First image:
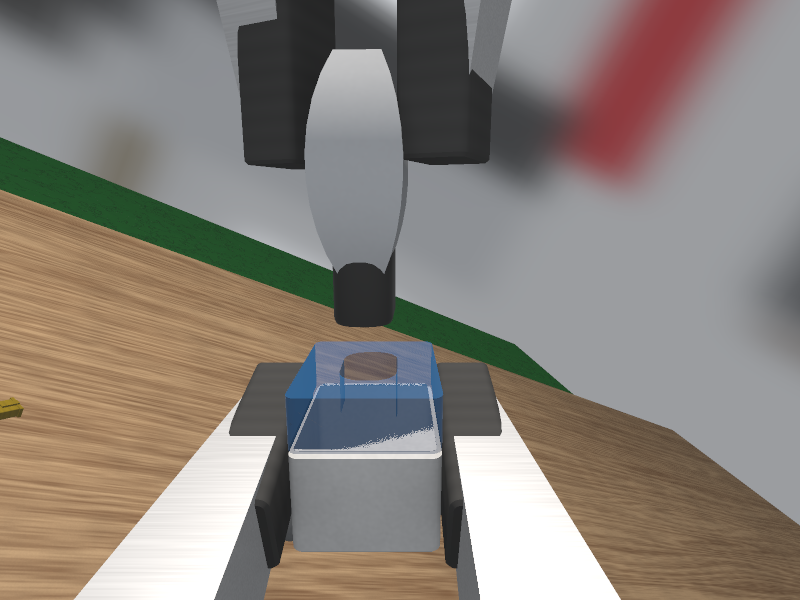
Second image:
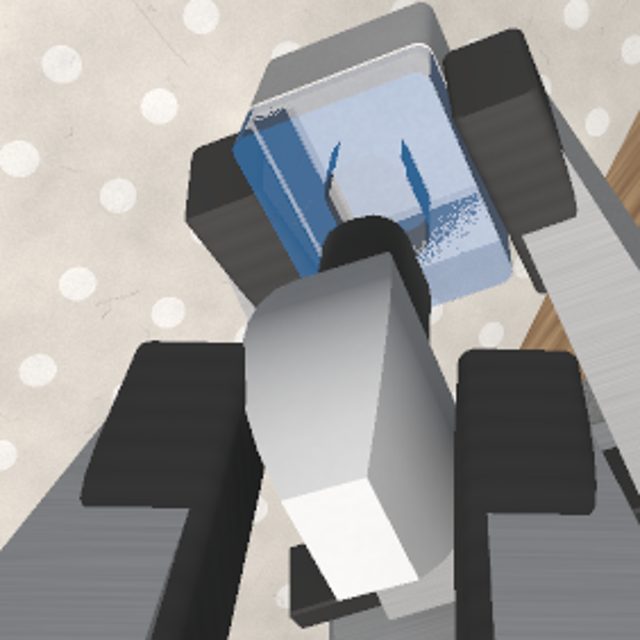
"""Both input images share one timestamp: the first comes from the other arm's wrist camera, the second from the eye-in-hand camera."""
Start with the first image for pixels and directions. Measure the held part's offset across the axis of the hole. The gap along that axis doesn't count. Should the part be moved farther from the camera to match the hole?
Yes
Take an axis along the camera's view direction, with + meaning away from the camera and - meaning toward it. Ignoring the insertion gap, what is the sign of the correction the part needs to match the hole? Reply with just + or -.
+
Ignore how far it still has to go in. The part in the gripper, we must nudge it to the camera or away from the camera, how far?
Away from the camera, 1.8 mm.
